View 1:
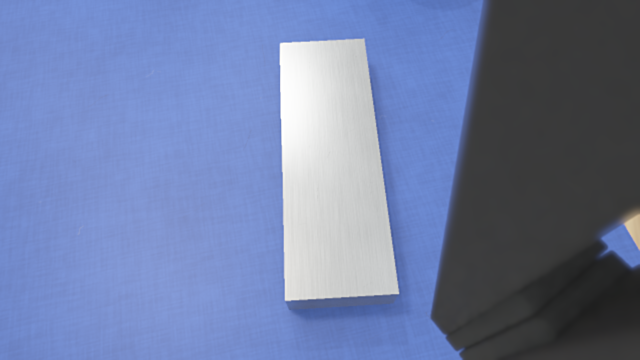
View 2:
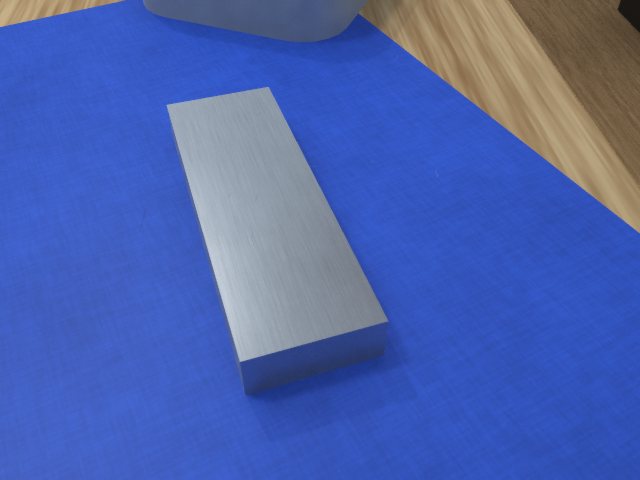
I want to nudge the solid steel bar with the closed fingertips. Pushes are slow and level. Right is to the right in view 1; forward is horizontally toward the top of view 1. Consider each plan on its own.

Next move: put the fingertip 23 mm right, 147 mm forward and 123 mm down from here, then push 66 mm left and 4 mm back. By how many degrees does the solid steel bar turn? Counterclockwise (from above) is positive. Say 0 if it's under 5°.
32

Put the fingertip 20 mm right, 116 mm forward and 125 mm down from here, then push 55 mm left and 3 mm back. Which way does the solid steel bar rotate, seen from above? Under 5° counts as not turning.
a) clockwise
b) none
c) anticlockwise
c

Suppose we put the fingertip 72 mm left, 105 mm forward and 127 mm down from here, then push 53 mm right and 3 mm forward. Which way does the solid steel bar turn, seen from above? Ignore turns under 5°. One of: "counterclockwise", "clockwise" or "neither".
clockwise
